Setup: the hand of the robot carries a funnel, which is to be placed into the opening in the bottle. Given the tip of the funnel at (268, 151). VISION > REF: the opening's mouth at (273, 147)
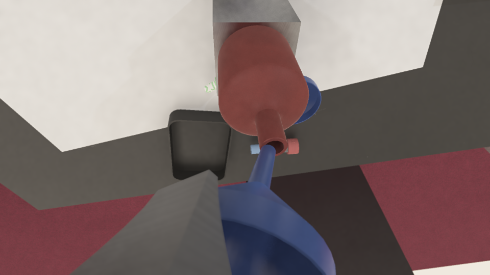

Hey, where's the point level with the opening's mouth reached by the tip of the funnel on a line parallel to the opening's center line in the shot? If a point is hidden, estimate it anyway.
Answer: (267, 148)

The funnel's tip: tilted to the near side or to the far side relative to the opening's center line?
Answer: Far side

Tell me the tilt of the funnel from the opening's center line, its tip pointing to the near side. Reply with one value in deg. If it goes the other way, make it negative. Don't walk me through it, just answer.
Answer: -21

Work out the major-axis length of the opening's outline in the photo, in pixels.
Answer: 21

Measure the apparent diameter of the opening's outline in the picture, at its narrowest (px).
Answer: 13

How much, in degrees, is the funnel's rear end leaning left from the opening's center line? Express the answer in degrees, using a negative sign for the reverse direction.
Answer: 13

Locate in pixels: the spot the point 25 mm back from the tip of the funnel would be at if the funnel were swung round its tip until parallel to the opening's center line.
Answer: (275, 189)

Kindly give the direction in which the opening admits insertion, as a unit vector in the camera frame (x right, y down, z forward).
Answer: [-0.09, -0.71, 0.70]

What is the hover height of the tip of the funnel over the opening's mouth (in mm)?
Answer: 2.5

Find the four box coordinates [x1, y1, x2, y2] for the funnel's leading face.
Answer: [260, 144, 275, 157]

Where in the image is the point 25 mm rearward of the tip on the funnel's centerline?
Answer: (260, 178)

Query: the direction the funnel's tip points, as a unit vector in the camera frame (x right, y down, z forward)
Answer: [0.22, -0.46, 0.86]
